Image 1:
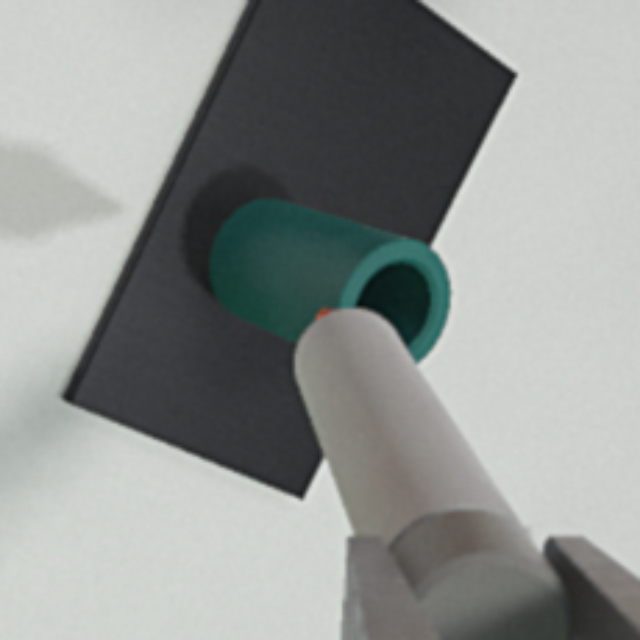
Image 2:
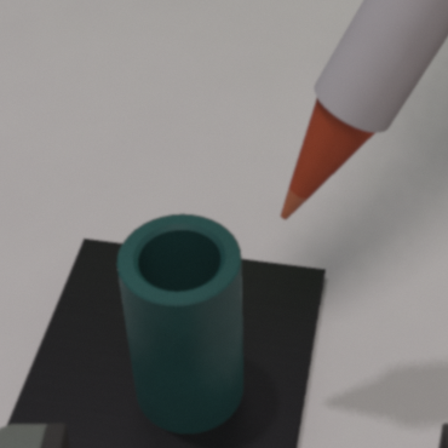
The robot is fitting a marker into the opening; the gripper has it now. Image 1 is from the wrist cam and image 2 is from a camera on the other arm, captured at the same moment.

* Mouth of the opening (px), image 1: (396, 310)
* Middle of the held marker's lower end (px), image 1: (324, 313)
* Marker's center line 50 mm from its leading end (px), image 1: (362, 389)
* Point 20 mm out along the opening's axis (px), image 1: (457, 333)
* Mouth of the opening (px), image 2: (179, 256)
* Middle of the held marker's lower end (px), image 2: (283, 217)
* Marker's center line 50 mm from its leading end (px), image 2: (390, 43)
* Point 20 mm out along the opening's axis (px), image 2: (174, 196)
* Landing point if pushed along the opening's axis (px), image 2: (283, 244)
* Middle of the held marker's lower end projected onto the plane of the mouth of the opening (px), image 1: (297, 303)
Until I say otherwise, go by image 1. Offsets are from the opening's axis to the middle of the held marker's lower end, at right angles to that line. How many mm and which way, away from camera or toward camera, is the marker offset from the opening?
24.6 mm toward the camera.
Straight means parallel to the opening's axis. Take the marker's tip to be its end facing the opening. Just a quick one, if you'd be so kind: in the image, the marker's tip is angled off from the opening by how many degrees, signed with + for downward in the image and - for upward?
-9.9°
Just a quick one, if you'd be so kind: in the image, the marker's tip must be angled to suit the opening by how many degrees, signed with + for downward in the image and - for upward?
+9.9°
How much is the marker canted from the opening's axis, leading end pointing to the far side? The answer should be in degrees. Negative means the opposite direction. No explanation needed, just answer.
25.1
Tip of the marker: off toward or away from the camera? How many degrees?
Away, 25.1°
